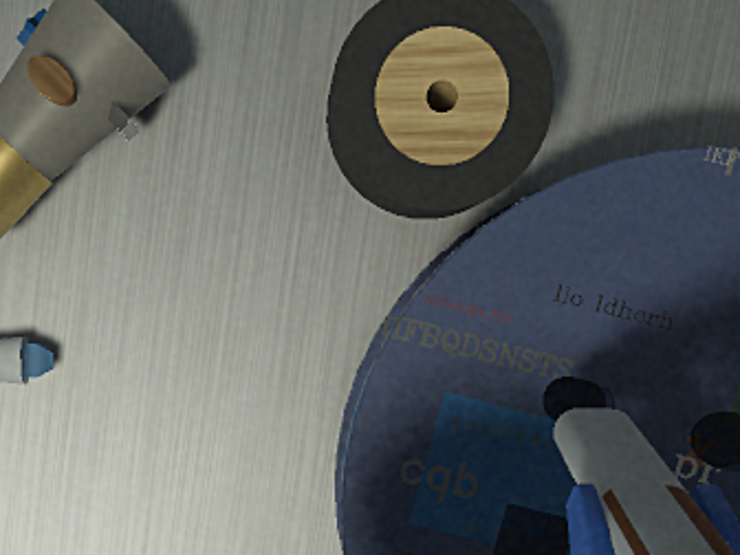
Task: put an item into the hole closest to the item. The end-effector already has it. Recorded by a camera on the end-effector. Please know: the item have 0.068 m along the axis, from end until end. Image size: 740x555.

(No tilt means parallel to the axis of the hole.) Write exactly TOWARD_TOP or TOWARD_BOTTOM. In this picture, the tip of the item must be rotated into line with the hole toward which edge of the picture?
TOWARD_BOTTOM

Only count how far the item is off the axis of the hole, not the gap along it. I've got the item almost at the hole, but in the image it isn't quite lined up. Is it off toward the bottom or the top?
bottom

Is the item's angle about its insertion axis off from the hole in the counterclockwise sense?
Yes.

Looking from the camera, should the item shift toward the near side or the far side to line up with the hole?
Far side

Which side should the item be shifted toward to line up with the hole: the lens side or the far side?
the far side

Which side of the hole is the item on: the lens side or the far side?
the lens side
